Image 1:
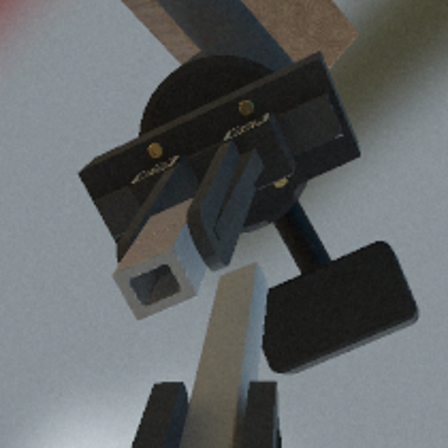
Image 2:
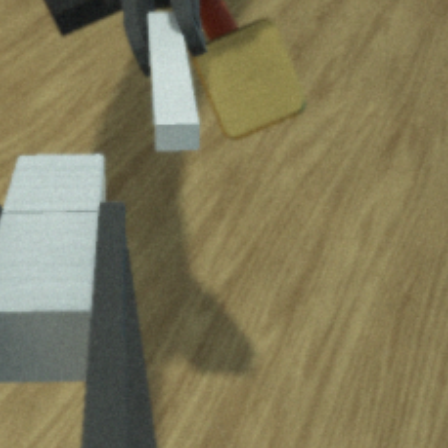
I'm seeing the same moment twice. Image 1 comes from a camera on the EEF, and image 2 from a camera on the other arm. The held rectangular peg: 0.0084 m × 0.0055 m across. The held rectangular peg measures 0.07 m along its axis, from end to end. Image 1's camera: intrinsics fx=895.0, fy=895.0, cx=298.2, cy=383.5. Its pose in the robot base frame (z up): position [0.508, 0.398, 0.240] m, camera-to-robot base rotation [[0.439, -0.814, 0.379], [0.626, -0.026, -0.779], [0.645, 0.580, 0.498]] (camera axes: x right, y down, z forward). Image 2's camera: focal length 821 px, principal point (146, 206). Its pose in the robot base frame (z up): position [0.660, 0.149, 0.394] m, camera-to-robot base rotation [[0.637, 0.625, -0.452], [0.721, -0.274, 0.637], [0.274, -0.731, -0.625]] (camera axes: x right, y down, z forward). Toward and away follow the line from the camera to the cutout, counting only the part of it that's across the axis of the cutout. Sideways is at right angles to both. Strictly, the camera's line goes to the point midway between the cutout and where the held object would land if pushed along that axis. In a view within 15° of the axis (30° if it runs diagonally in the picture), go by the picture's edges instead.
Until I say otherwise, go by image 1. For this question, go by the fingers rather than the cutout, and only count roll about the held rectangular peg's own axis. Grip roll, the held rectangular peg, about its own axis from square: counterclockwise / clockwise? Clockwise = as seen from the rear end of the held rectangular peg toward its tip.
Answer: counterclockwise
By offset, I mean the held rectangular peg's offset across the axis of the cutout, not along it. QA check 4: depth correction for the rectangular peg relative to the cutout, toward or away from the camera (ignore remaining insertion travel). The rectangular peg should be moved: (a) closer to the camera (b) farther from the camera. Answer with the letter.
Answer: b
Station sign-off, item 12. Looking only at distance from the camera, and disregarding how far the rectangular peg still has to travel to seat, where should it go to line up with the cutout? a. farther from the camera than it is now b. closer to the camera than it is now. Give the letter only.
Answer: a
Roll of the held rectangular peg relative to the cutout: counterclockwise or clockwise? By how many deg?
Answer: clockwise, 1 degree
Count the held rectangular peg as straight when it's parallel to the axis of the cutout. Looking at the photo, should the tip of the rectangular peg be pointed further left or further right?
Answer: It should be pointed further right.
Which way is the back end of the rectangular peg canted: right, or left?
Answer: It's canted right.
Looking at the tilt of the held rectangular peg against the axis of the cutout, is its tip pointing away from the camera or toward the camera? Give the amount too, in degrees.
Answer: toward, 2 degrees
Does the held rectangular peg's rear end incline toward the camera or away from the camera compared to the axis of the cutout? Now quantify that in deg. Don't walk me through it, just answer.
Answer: away, 2 degrees
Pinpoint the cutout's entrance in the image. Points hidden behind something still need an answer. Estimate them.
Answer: (154, 285)
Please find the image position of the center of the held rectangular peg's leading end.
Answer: (243, 281)
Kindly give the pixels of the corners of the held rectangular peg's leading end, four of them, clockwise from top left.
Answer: (218, 276), (257, 260), (269, 285), (230, 301)
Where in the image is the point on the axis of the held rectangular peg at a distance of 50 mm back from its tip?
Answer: (222, 405)
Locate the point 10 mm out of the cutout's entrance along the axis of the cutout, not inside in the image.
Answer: (146, 302)
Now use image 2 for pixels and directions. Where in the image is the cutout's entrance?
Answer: (62, 185)
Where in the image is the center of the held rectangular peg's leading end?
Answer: (177, 137)
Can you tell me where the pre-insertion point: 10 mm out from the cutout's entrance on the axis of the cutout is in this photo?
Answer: (66, 161)
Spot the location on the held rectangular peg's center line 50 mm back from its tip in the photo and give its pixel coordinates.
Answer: (166, 48)
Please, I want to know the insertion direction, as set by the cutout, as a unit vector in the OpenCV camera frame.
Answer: [0.02, 0.47, -0.88]
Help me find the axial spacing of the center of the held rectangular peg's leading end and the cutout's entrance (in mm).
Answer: 13.9 mm
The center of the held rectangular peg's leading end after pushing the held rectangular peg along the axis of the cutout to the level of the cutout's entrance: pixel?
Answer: (181, 168)
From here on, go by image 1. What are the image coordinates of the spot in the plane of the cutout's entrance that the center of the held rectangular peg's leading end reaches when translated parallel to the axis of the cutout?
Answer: (248, 259)
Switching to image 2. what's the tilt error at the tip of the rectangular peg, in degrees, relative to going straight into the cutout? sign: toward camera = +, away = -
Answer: -2°
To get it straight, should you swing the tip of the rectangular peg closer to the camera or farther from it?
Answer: closer
